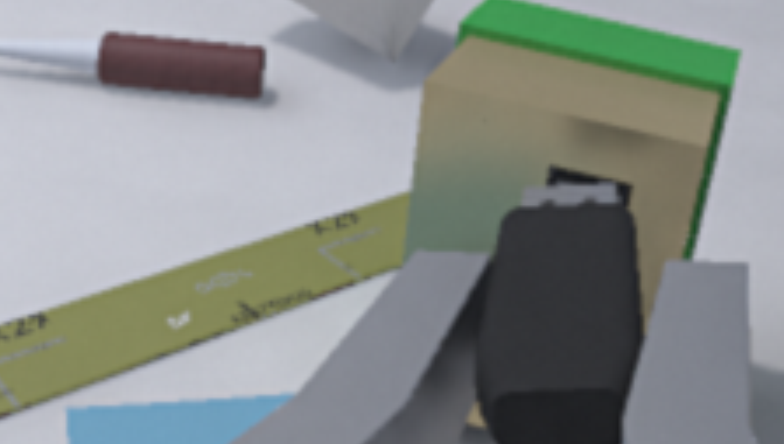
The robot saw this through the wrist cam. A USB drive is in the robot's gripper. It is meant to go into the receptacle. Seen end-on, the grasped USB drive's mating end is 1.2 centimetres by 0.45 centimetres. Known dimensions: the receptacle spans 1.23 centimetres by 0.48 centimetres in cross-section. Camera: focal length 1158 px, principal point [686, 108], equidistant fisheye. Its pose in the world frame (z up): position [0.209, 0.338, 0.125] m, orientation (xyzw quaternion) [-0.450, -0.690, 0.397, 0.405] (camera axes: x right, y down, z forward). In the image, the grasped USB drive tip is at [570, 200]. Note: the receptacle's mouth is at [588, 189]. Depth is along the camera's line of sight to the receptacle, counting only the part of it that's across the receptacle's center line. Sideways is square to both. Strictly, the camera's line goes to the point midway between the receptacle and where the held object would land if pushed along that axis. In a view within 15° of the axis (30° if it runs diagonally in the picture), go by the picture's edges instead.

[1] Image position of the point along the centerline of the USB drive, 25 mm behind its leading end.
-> [566, 288]
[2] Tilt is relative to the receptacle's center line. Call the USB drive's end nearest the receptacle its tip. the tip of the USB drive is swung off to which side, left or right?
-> left
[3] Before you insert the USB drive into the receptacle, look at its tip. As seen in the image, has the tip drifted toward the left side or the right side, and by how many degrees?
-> The left side, 9 degrees
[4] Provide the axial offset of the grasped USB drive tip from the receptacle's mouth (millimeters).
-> 13
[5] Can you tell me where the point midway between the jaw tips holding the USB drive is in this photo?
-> [580, 307]
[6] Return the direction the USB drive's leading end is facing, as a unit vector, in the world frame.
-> [-0.94, -0.33, -0.07]
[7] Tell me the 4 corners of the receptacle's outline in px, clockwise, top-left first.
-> [549, 164], [633, 184], [627, 214], [544, 194]
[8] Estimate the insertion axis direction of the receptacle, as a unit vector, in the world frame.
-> [-0.99, -0.16, 0.00]
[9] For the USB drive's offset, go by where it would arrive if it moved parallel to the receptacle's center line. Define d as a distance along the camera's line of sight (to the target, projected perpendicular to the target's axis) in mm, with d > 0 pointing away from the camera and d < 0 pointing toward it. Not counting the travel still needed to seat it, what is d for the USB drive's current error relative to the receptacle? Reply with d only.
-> -4
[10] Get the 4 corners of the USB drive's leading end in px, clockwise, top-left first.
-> [523, 187], [615, 182], [617, 214], [526, 218]
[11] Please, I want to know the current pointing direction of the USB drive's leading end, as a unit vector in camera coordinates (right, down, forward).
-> [-0.07, -0.31, 0.95]
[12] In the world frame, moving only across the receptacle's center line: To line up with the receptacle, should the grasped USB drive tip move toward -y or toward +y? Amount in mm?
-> 1 mm +y
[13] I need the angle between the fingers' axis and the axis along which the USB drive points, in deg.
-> 11
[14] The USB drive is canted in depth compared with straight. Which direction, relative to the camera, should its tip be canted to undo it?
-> Toward the camera
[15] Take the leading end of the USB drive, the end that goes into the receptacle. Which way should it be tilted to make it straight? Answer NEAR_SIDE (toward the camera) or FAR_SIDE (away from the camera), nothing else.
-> NEAR_SIDE
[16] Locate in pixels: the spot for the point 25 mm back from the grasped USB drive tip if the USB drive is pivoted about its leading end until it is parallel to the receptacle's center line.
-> [526, 293]
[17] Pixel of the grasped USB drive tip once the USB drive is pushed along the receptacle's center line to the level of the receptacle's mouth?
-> [588, 164]
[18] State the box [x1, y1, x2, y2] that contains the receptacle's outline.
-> [544, 164, 633, 214]
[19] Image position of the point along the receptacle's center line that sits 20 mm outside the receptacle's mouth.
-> [559, 253]
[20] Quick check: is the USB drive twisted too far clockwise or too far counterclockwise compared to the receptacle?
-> counterclockwise
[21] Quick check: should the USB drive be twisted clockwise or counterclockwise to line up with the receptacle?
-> clockwise
